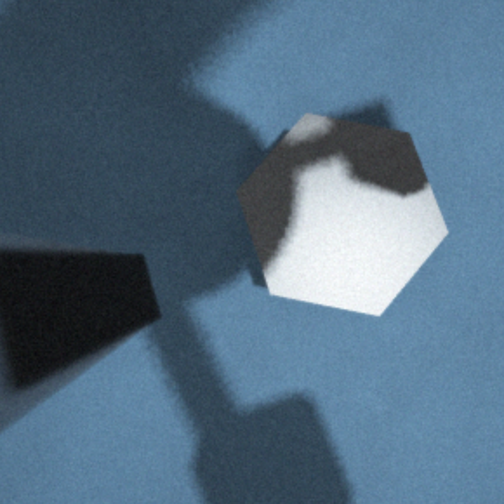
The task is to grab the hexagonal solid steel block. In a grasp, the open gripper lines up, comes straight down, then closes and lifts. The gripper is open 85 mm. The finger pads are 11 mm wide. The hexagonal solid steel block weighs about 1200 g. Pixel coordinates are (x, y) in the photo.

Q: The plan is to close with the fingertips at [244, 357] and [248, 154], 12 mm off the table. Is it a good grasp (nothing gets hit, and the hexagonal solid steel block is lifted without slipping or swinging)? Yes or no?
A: No
